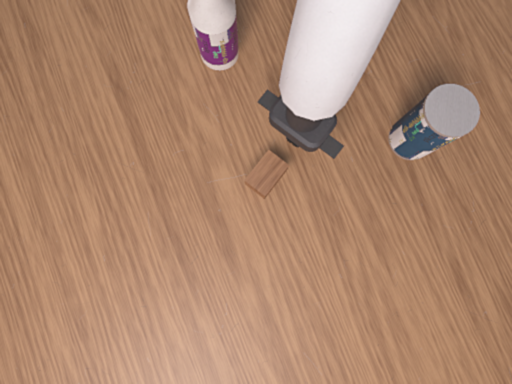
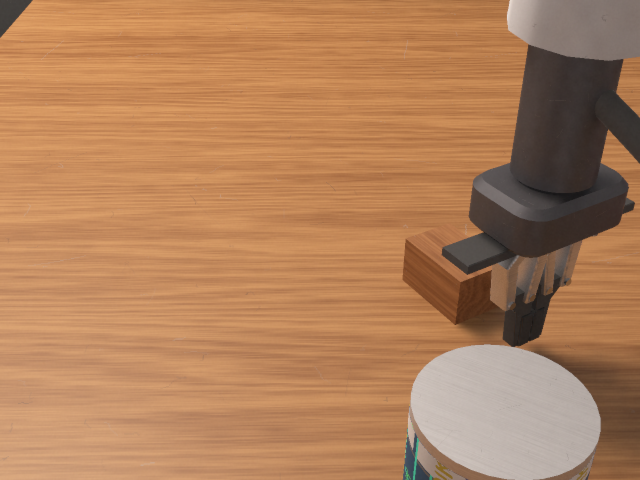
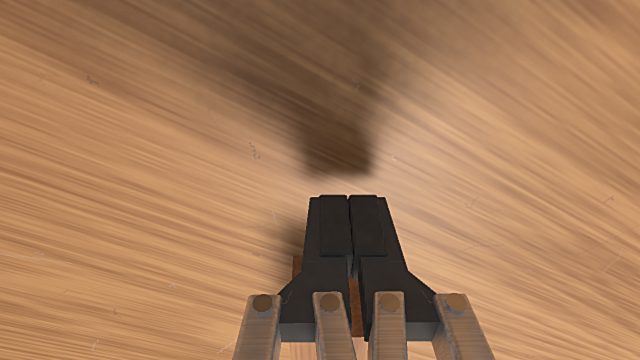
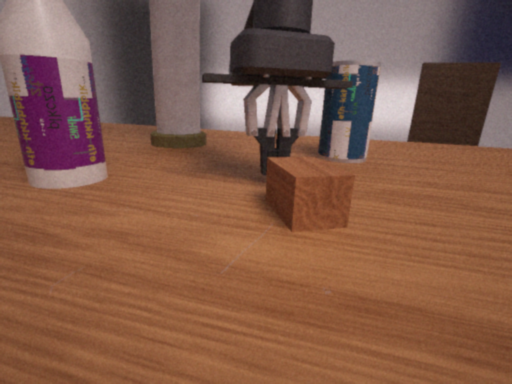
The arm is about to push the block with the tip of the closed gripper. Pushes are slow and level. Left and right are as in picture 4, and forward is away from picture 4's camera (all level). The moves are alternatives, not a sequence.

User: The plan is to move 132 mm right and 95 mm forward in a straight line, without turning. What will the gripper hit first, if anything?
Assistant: The can

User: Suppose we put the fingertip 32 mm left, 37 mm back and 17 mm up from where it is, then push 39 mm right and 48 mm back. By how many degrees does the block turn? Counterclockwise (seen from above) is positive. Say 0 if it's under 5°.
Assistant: 11

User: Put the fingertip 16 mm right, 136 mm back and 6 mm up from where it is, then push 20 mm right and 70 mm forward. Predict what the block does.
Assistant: It slides, and turns counterclockwise by about 25° (seen from above).
